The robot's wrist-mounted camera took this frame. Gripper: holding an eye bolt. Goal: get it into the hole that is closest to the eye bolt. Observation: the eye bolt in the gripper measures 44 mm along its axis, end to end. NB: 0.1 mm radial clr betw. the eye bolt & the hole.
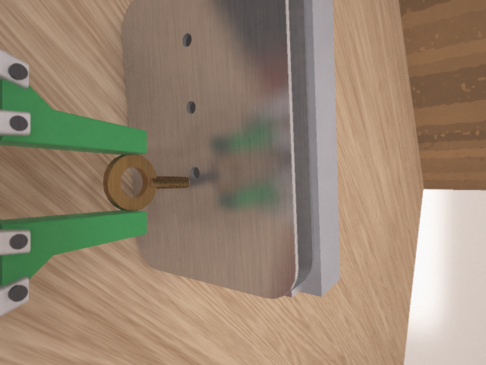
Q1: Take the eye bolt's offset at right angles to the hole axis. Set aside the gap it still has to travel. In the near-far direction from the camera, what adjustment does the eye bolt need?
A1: Move it nearer the camera.
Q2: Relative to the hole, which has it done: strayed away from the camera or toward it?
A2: away
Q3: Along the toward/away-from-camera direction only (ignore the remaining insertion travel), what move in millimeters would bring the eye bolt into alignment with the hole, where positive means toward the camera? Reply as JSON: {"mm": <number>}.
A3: {"mm": 7}
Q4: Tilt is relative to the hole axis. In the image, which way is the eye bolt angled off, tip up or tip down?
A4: Tip down
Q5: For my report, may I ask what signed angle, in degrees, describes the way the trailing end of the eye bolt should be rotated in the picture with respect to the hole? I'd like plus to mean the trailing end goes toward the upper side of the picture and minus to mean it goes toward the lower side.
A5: -5°
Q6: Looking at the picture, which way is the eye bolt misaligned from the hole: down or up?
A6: Down
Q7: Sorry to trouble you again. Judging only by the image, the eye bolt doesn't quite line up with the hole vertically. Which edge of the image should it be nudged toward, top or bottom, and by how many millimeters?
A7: Top, 4 mm
